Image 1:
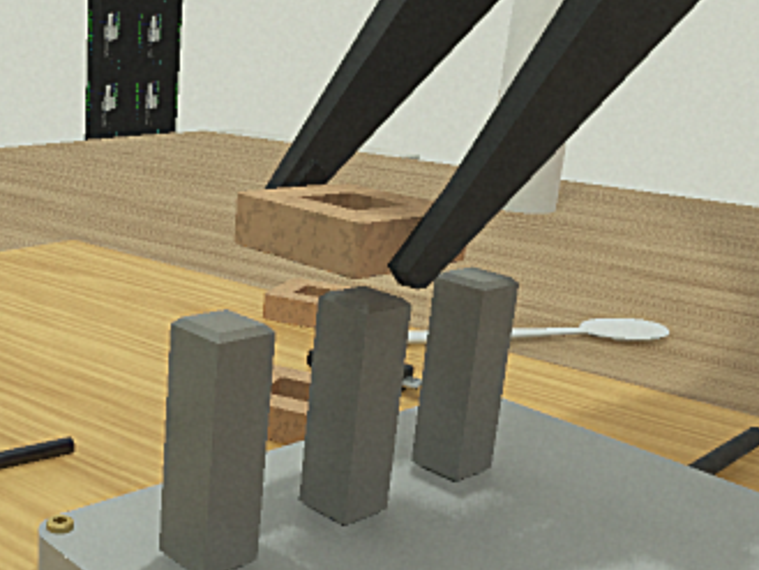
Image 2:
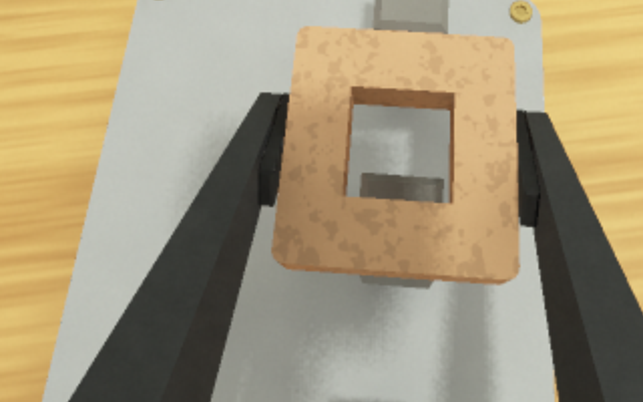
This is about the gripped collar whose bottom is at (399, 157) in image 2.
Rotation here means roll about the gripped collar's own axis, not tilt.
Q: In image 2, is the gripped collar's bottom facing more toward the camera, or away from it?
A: Away
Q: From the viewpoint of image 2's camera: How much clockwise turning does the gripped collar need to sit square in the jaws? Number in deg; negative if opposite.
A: 0
